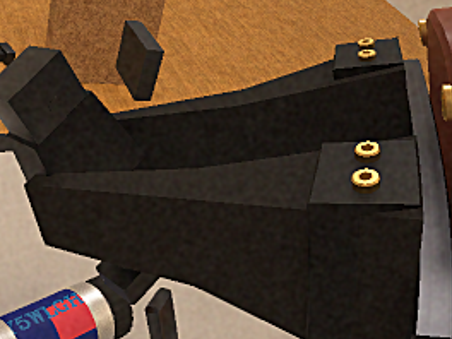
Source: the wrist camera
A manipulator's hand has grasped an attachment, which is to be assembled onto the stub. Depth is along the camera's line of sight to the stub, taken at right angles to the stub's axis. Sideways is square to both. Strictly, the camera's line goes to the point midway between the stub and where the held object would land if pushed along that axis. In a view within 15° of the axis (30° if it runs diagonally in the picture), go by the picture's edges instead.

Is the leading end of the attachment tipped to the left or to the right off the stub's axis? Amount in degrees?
Right, 10 degrees

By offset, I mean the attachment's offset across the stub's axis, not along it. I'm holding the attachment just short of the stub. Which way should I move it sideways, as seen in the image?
Right.

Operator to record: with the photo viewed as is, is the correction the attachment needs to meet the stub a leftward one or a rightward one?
Rightward

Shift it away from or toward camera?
Toward

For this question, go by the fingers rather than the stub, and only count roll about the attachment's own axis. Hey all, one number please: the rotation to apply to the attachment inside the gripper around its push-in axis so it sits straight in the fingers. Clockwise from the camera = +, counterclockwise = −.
-23°

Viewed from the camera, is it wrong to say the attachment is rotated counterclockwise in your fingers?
Yes

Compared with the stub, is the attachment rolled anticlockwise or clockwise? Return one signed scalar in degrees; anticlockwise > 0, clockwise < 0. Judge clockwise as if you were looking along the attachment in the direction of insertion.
-23

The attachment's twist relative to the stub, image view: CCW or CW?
CW

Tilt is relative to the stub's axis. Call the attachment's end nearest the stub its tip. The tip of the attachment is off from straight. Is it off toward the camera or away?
away

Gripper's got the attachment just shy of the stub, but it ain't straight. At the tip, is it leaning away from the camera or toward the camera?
Away

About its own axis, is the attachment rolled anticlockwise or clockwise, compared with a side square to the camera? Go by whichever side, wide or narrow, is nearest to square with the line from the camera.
Anticlockwise
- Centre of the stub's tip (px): [157, 297]
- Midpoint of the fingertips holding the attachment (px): [72, 175]
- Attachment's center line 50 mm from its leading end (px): [78, 161]
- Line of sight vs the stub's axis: 51 degrees
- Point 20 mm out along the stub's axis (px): [147, 246]
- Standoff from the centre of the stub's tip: 10.9 mm
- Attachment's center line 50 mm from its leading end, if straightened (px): [103, 124]
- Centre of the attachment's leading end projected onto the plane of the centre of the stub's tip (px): [147, 296]
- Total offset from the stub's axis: 3.5 mm
